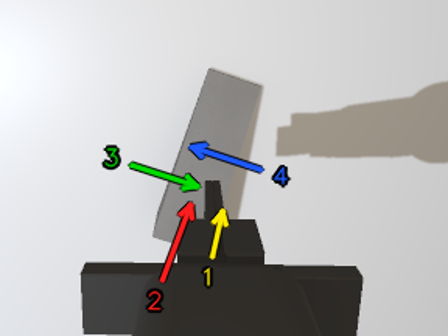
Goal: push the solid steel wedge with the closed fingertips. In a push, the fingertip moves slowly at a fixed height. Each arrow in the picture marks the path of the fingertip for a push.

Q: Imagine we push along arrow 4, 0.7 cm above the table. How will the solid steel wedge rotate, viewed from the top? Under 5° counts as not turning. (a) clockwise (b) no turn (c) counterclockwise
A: c
